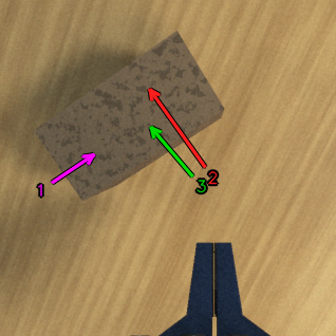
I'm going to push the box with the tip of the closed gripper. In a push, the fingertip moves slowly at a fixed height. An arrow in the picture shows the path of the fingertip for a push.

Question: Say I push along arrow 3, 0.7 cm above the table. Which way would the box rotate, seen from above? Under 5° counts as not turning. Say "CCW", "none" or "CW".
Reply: none
